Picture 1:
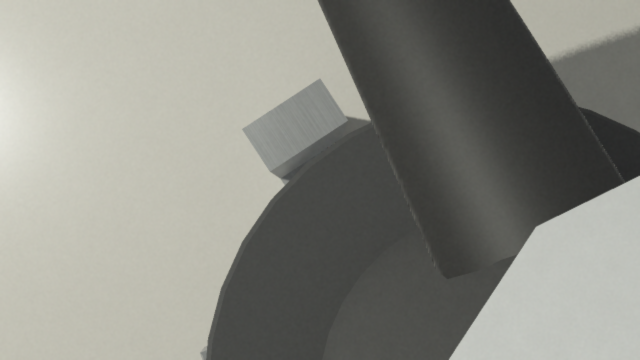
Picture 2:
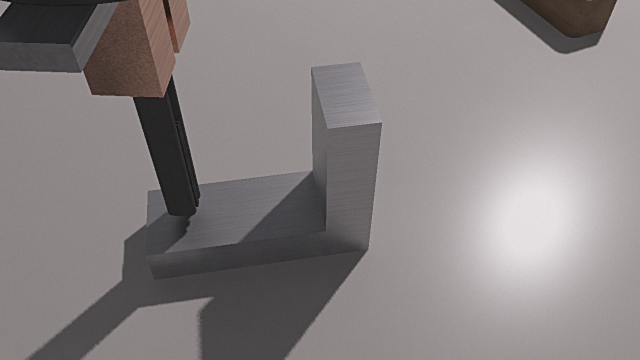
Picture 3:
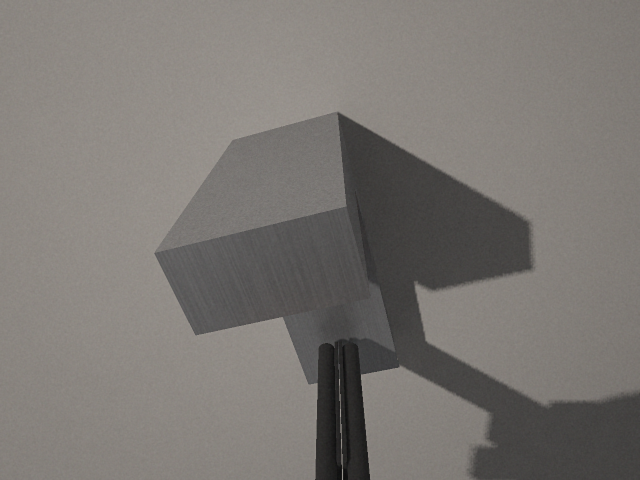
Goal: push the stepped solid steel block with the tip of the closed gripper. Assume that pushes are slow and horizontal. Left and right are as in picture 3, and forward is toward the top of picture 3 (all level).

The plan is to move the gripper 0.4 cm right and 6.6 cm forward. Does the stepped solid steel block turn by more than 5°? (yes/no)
yes

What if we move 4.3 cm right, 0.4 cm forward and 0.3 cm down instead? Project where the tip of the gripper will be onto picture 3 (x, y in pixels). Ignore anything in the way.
[487, 337]

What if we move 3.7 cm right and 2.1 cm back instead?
[455, 407]

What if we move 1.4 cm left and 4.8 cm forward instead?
[282, 200]

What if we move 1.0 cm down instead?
[337, 331]
